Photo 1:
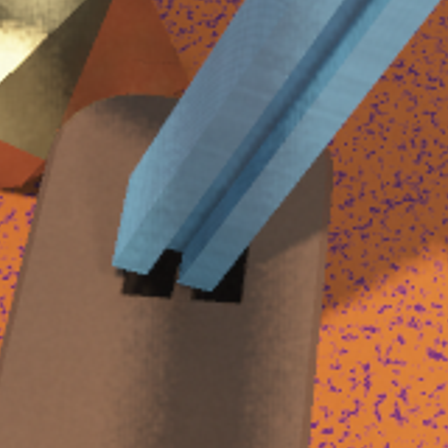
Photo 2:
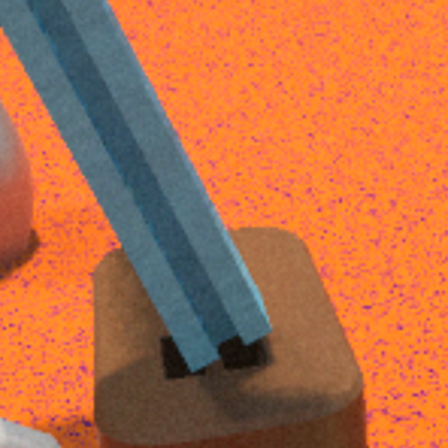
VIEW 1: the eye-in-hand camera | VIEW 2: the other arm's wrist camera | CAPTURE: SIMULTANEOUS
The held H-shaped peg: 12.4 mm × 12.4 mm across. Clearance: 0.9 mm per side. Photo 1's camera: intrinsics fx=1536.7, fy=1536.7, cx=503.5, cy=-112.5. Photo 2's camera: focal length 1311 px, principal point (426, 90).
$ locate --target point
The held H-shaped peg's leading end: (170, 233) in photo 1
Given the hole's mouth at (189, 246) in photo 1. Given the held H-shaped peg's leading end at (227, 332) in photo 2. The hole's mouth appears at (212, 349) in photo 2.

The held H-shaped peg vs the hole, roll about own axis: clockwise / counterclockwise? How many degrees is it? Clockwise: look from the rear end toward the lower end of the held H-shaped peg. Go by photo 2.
0°
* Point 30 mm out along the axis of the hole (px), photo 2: (192, 152)
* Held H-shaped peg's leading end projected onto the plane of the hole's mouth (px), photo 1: (170, 243)
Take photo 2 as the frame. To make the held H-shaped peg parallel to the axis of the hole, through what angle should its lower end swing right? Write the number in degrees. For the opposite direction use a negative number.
-20
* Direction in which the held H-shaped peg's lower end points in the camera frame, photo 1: [-0.48, 0.62, 0.62]
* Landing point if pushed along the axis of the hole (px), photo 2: (229, 347)
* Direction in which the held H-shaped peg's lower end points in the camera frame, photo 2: [0.38, 0.86, 0.34]
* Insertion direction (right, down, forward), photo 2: [0.05, 0.96, 0.27]
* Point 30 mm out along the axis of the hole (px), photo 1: (190, 101)
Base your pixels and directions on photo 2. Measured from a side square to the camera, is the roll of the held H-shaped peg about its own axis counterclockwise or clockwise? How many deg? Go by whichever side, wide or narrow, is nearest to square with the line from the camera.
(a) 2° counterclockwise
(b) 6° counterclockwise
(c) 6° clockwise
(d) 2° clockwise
c
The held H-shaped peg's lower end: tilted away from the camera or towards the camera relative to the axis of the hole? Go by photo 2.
Away
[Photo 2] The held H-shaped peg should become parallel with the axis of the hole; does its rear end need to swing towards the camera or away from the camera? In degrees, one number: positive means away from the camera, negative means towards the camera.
+2
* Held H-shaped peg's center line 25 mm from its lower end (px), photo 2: (150, 187)
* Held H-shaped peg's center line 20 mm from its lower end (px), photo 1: (230, 149)
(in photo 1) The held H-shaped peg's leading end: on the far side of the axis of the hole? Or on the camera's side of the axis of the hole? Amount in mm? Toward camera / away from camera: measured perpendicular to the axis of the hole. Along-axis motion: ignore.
0 mm
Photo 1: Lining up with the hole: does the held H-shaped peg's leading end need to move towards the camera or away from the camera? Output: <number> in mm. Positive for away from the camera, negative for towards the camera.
0
